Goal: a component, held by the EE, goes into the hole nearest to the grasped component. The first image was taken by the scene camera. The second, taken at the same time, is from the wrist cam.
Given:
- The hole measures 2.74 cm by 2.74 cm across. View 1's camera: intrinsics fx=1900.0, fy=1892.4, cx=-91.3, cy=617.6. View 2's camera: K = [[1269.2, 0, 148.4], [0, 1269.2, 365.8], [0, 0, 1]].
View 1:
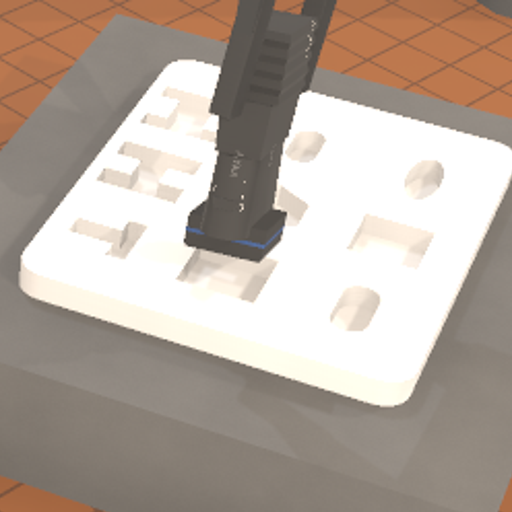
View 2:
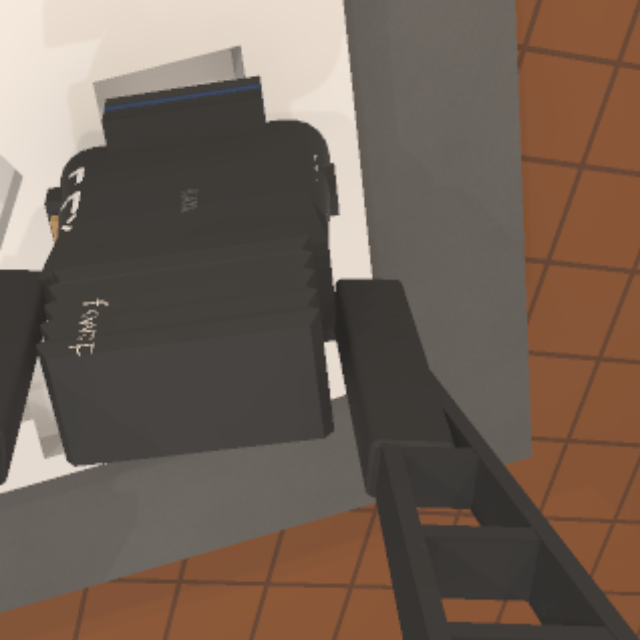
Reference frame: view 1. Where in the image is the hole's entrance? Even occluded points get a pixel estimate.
[227, 270]

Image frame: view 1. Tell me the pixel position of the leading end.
[232, 244]

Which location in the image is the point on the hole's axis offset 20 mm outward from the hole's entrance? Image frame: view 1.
[237, 219]

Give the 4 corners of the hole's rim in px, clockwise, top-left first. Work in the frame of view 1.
[202, 238], [279, 261], [253, 303], [175, 279]

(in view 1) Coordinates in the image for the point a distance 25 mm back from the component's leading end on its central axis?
[247, 171]

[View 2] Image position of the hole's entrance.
[180, 136]

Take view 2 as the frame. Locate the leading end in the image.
[194, 154]

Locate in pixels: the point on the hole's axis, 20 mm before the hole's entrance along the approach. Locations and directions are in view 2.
[208, 172]

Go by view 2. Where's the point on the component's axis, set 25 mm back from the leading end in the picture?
[192, 222]

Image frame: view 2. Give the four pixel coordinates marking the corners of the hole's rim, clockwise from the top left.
[92, 82], [240, 45], [261, 186], [122, 223]

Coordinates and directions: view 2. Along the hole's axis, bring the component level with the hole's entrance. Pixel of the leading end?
[180, 137]

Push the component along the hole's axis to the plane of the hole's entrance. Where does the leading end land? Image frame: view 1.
[227, 270]

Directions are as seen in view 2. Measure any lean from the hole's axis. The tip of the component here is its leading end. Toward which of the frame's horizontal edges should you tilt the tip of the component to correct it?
Toward the bottom edge

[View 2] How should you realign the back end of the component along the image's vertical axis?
Tilt it up

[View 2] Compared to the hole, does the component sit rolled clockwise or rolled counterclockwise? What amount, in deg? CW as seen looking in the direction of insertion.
0°

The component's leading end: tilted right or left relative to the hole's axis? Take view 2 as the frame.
right

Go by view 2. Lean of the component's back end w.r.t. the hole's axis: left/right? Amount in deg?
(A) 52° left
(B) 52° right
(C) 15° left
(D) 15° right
C

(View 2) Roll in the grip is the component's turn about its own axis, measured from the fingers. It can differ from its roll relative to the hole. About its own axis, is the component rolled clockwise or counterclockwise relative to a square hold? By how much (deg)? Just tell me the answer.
10° counterclockwise
